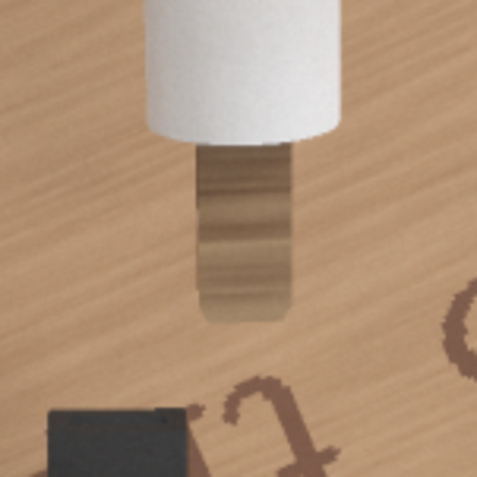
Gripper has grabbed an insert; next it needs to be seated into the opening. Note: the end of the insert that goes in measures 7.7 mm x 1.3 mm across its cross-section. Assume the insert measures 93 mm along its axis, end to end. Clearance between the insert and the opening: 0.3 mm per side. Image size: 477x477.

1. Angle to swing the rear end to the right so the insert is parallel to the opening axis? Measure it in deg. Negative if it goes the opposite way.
1.0
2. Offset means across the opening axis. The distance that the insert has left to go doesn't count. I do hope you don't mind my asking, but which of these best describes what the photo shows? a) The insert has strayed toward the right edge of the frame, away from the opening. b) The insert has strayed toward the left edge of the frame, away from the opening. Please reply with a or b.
a
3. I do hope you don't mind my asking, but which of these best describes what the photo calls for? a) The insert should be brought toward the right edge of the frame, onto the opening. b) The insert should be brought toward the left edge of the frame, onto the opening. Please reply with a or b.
b
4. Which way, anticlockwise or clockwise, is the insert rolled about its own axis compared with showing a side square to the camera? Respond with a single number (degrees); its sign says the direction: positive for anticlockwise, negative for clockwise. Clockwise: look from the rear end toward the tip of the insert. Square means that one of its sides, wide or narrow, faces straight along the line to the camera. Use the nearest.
5.7
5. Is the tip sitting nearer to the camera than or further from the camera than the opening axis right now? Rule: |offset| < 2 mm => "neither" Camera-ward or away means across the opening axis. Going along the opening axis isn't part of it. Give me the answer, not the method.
neither
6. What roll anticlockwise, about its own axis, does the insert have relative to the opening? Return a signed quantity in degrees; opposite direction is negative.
1.8
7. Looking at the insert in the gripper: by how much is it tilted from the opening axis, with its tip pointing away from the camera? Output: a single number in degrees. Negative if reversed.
4.3
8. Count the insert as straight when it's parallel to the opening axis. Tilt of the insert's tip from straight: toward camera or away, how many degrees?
Away, 4.3°
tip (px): [245, 320]
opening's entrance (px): [117, 420]
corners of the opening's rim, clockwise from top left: [69, 416], [164, 415], [165, 423], [68, 424]
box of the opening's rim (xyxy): [68, 415, 165, 424]
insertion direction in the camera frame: [0.01, 0.97, 0.25]
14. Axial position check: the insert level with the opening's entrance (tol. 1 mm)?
no
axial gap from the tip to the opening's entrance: 9.4 mm
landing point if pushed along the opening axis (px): [244, 426]
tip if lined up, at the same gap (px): [115, 315]
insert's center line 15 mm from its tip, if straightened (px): [246, 143]
